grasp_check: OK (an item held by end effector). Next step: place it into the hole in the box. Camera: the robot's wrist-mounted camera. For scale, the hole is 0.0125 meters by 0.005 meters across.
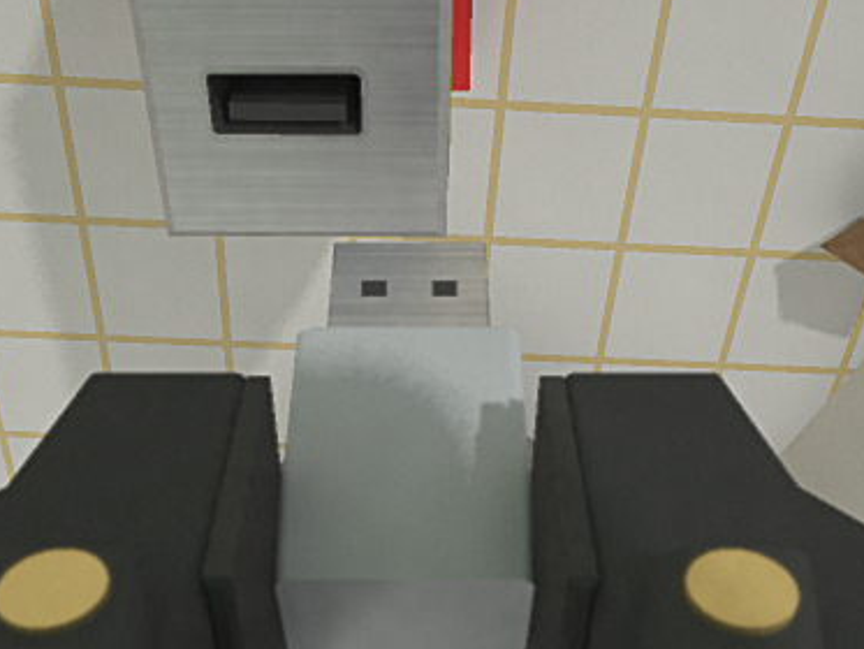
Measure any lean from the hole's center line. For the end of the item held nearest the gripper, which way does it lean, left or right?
right

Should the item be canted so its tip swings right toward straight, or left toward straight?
Right

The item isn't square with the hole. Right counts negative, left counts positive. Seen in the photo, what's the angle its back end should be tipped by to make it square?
2°

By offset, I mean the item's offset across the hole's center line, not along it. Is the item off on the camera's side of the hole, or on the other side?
the other side

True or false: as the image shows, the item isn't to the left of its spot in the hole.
True

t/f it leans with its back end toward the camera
false
